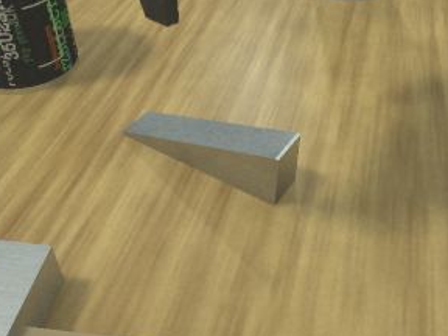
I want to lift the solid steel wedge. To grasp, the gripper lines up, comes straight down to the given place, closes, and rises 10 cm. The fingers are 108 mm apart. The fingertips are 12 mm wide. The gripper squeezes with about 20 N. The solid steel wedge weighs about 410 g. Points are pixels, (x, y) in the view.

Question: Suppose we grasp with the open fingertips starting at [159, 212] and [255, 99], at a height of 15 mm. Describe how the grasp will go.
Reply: It's held firmly, and lifts cleanly.
